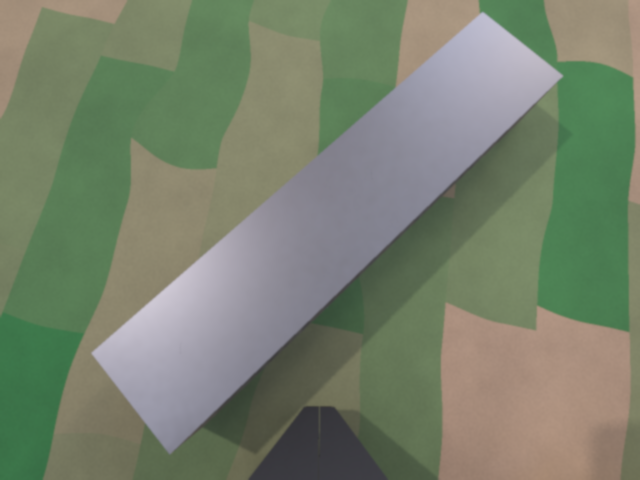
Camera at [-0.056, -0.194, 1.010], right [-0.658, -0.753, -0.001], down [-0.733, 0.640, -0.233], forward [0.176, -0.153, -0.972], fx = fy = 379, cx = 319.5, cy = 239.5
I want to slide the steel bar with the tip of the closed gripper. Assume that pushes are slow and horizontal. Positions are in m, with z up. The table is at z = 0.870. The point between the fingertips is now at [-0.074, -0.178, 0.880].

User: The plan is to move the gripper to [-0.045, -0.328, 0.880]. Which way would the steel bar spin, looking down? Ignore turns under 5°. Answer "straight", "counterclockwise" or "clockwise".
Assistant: straight

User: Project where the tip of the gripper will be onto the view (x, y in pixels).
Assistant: [559, 76]
